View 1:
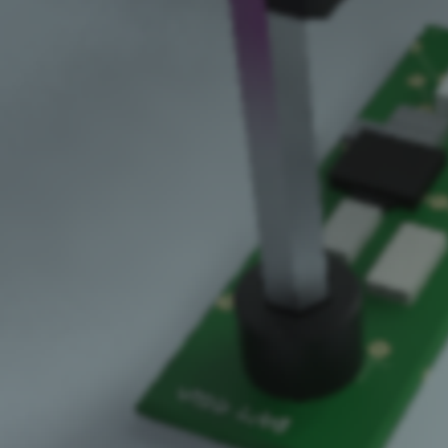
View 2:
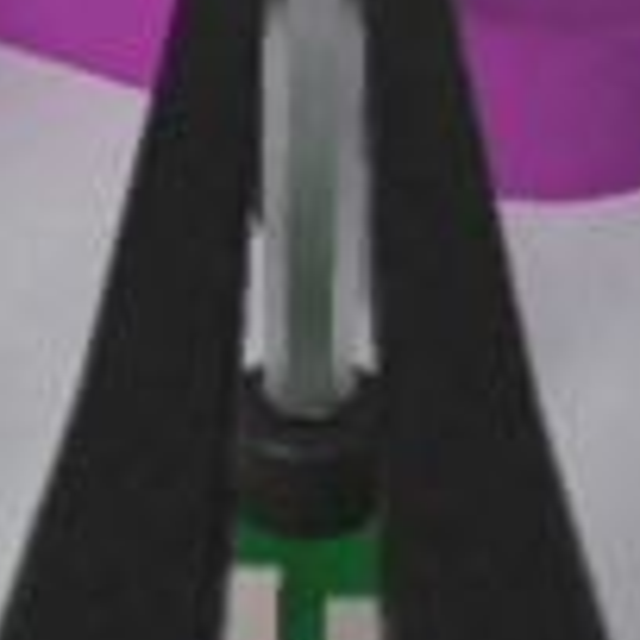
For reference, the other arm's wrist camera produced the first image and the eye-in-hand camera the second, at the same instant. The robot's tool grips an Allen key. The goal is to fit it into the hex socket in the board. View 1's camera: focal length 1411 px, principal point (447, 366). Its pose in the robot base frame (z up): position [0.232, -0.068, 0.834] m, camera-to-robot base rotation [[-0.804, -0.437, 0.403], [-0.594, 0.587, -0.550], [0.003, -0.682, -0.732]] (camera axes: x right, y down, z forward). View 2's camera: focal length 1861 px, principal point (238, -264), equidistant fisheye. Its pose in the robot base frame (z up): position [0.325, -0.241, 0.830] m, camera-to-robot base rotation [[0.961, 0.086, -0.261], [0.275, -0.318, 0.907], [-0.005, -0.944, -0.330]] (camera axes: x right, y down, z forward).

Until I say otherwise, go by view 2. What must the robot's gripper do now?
It's lined up and straight, so push it straight in.
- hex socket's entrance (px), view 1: (297, 291)
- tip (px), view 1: (296, 290)
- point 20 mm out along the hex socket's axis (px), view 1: (279, 118)
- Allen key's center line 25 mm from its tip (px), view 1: (273, 67)
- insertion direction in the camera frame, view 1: [0.00, 0.68, 0.73]
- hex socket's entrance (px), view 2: (307, 399)
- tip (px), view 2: (307, 398)
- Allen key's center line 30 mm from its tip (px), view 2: (313, 43)
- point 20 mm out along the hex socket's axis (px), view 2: (311, 174)
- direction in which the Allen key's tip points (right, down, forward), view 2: [0.01, 0.94, 0.33]
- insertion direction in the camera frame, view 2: [0.01, 0.94, 0.33]
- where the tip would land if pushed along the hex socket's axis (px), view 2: (307, 399)
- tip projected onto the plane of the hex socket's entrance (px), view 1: (297, 291)
